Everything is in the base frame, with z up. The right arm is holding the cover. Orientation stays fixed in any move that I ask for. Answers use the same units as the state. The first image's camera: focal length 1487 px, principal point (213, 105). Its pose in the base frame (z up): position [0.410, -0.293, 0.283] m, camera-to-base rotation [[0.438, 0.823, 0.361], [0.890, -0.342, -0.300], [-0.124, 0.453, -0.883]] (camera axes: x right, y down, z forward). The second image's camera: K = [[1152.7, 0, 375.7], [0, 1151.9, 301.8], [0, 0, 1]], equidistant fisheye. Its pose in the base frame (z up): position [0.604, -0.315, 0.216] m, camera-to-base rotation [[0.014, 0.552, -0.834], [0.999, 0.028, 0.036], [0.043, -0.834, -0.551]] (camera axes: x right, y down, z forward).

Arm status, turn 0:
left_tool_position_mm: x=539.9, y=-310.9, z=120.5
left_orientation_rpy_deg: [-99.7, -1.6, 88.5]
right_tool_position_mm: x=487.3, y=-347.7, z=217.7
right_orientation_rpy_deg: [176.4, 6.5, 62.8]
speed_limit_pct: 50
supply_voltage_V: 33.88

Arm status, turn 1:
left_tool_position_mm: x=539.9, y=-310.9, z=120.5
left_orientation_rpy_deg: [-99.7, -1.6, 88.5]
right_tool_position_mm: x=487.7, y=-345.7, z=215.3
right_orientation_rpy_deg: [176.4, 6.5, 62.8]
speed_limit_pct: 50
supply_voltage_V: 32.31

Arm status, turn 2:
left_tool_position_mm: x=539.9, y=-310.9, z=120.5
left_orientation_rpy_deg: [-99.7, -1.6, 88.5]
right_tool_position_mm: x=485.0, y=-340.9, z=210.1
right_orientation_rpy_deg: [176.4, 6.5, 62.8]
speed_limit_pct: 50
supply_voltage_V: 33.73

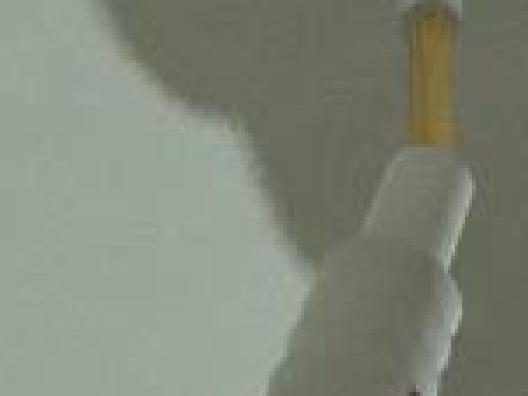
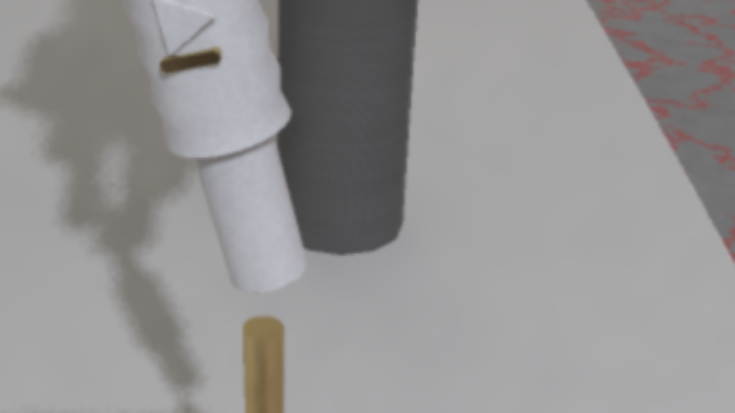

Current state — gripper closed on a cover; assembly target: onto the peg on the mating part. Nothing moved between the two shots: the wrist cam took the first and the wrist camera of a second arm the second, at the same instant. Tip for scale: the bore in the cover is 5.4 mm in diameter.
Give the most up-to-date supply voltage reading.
33.73 V
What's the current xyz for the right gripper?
x=485.0, y=-340.9, z=210.1
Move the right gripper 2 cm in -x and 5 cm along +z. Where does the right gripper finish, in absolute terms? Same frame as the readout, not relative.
x=465.0, y=-340.9, z=260.1
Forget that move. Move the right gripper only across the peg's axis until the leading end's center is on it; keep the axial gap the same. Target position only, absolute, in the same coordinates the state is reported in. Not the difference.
x=487.0, y=-341.6, z=210.1
